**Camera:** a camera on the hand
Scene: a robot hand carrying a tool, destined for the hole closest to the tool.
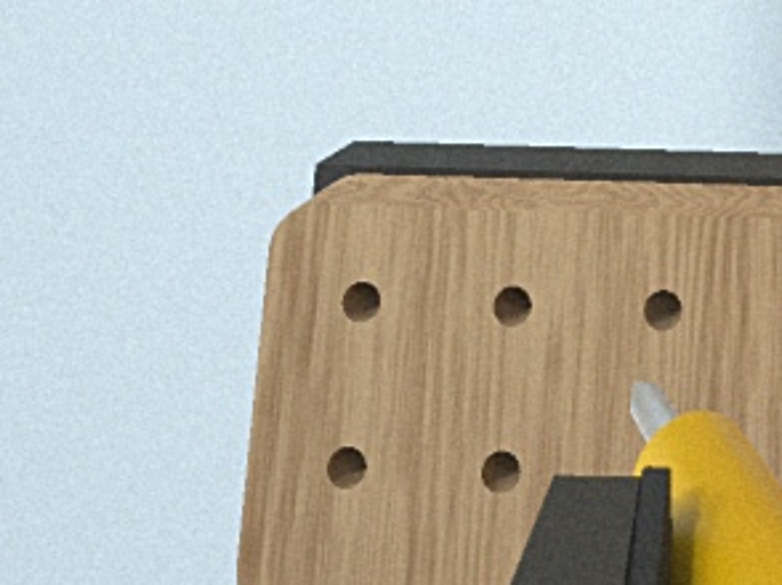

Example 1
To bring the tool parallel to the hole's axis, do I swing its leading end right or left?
right
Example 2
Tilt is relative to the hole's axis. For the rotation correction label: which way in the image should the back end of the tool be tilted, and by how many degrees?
Left, 19°
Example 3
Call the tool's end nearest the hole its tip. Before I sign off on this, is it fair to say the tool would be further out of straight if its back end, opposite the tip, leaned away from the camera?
No
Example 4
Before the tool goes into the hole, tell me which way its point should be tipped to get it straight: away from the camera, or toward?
Toward
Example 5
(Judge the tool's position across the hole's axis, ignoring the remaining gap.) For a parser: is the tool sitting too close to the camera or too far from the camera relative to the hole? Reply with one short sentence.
It is too close to the camera.
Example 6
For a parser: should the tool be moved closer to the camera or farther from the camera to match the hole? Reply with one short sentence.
It should be moved farther from the camera.
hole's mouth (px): (663, 310)
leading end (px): (635, 382)
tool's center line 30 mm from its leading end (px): (714, 515)
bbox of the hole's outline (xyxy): [643, 290, 682, 331]
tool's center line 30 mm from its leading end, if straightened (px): (587, 532)
